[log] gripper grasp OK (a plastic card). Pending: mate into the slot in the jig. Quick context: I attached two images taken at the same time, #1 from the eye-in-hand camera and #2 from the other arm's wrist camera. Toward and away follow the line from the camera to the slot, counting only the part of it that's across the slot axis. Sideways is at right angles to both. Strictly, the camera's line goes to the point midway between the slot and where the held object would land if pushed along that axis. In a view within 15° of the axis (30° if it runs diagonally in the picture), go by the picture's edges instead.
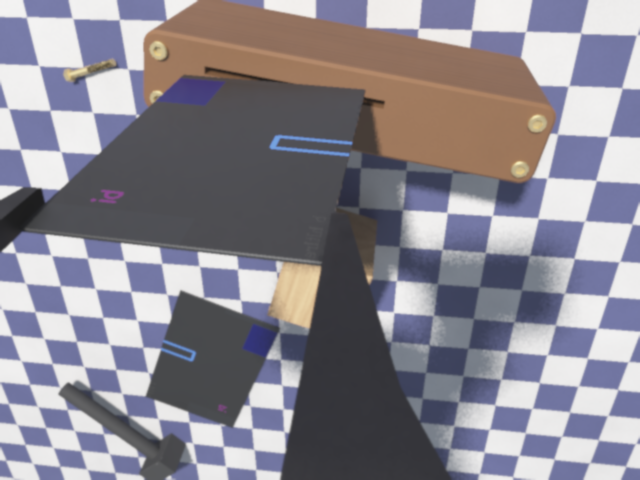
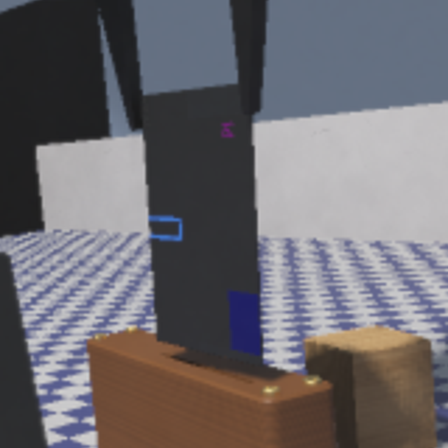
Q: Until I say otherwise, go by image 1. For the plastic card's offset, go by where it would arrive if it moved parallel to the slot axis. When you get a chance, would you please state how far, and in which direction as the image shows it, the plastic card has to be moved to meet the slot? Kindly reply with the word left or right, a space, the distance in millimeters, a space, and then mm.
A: right 6.0 mm
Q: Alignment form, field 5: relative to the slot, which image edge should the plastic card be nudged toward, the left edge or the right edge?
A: Right edge
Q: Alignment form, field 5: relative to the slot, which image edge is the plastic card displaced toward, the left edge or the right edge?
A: Left edge
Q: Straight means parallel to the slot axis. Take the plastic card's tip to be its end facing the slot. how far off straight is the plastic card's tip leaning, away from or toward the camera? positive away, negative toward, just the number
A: -2°
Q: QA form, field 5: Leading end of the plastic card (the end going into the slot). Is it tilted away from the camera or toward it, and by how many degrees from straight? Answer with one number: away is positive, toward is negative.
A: -2°
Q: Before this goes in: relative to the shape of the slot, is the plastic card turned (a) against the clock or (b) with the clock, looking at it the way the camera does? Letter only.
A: a
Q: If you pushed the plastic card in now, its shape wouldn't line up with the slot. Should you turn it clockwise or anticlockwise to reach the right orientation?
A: Turn it clockwise.
